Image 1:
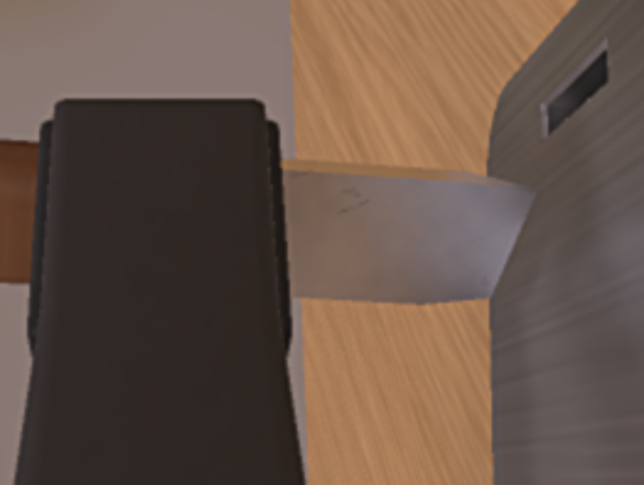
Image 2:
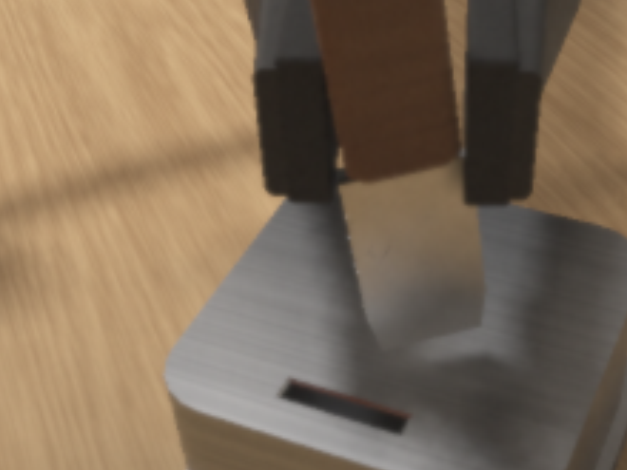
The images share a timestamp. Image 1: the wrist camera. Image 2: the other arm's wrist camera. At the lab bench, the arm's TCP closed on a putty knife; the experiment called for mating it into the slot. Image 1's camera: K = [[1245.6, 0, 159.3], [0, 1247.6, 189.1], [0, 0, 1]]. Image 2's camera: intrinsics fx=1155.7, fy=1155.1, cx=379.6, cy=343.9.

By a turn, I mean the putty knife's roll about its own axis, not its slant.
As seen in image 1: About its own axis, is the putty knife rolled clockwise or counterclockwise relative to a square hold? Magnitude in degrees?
14° counterclockwise
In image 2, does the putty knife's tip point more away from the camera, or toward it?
Away
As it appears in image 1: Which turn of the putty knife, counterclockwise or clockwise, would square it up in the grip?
Clockwise
